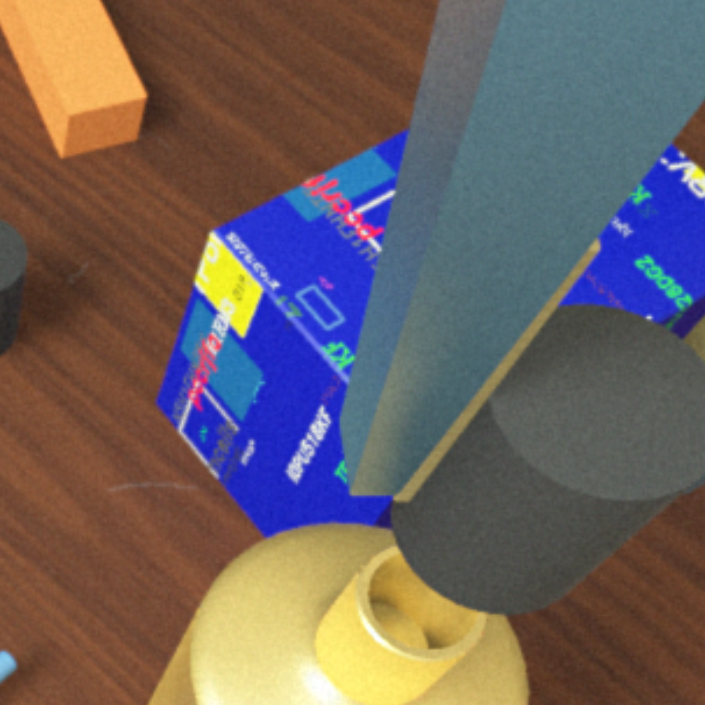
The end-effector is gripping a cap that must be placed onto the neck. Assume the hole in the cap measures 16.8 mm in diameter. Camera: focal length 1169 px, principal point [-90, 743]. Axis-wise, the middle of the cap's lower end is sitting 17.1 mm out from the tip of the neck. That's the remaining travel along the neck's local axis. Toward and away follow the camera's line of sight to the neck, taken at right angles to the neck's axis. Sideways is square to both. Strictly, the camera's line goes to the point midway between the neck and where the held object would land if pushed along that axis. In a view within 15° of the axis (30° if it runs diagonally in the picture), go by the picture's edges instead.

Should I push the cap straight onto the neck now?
Yes. It's lined up and straight, so slide it straight on.
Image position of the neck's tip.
[423, 599]
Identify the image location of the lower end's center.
[487, 528]
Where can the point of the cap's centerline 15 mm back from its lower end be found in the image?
[560, 449]
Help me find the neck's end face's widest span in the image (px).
138
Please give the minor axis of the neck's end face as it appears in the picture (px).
114
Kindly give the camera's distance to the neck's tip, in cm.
15.7 cm
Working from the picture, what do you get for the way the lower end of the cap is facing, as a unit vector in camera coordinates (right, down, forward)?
[0.00, 0.34, 0.94]
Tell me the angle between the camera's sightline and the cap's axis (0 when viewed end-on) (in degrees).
39
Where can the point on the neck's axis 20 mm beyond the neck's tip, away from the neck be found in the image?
[500, 514]
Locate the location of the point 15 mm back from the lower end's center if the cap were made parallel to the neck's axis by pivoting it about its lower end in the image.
[560, 449]
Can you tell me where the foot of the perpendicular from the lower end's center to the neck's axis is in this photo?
[488, 528]
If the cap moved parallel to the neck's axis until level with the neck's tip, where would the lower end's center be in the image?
[422, 599]
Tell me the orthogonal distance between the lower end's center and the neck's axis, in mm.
0.0
